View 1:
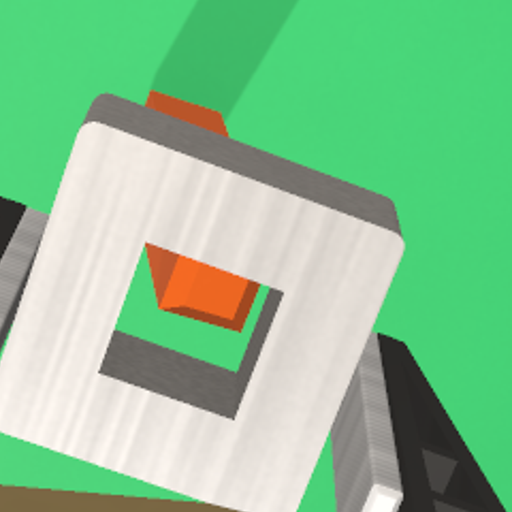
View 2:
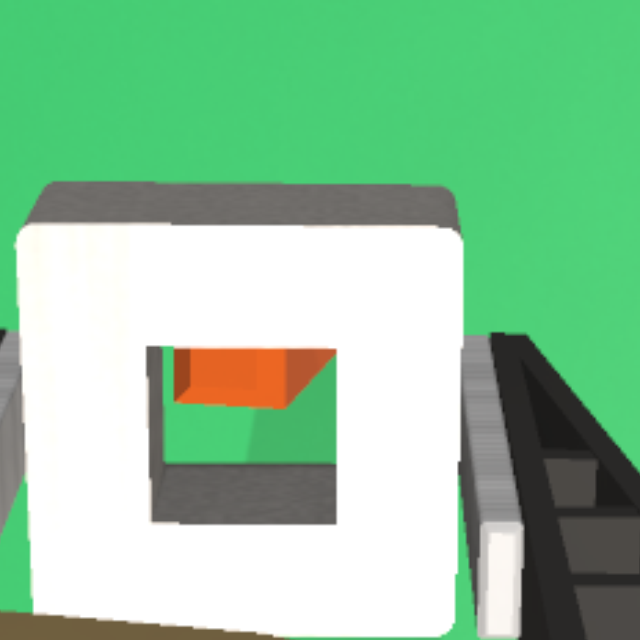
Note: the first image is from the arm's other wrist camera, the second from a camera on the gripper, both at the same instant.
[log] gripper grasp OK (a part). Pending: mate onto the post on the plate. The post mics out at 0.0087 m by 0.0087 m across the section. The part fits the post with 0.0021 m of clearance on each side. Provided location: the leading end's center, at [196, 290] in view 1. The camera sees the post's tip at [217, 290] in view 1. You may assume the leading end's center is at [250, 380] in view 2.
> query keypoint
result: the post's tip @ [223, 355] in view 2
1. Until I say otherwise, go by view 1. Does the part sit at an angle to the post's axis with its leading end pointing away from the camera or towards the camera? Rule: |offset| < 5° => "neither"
away
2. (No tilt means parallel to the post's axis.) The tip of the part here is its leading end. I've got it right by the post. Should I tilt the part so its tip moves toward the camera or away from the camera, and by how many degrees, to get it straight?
Tip toward the camera, 10°
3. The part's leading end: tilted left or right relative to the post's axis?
right
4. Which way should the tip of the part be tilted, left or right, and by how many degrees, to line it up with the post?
Left, 6 degrees
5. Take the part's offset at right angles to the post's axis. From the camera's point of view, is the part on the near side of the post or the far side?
The near side.
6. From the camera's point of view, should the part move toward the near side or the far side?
Toward the far side.
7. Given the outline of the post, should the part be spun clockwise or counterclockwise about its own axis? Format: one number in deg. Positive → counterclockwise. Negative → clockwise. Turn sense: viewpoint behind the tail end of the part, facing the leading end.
0
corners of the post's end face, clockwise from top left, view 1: [201, 259], [251, 274], [232, 320], [184, 305]
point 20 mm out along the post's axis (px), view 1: [244, 385]
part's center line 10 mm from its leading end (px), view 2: [244, 423]
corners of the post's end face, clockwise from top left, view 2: [190, 320], [256, 323], [256, 390], [190, 386]
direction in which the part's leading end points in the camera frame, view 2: [-0.02, -0.37, 0.93]
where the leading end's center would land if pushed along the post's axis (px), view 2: [261, 369]
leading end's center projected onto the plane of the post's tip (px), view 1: [192, 273]
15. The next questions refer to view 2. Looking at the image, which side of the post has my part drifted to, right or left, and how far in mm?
Right, 2.9 mm
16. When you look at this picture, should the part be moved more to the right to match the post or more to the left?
left
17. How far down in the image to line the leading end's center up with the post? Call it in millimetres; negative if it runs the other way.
-1.0
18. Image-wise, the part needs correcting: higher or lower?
Higher
